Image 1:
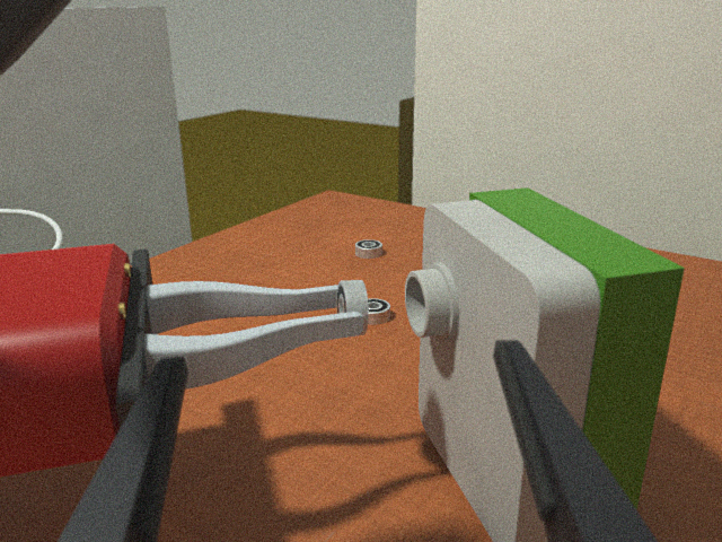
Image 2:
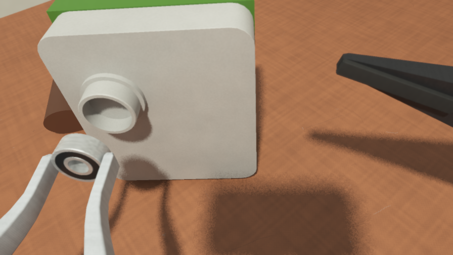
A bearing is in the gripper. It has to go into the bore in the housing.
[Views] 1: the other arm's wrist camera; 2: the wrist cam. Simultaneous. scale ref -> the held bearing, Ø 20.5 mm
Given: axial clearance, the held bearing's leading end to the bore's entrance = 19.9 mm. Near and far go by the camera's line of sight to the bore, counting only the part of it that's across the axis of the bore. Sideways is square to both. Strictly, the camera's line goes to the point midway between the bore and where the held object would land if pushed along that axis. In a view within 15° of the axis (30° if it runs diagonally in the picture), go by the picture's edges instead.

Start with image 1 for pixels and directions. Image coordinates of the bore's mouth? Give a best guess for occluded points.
[415, 304]

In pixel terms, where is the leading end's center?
[362, 307]

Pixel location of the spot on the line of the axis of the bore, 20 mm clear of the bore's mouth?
[364, 311]

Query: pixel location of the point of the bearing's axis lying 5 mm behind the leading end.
[348, 308]

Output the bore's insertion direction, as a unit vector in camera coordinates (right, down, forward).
[0.96, -0.11, 0.25]

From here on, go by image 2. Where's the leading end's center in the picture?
[86, 151]

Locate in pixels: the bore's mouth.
[107, 115]

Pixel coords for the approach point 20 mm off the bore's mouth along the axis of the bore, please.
[93, 151]

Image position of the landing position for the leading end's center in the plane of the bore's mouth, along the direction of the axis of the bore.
[100, 115]

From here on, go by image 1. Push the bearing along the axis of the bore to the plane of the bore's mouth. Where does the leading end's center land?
[412, 300]

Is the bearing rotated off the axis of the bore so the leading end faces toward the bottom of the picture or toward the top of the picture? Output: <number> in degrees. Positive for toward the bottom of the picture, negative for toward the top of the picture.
4

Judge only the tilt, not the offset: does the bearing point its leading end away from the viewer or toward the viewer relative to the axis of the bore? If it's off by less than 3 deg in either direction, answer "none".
none

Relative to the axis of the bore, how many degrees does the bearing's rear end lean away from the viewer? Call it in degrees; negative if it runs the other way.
1

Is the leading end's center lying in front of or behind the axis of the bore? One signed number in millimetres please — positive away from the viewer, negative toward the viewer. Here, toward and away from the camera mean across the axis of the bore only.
2.7

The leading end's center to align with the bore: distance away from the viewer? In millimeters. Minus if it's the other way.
-2.7

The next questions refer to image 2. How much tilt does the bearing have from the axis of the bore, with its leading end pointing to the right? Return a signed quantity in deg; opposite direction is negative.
4
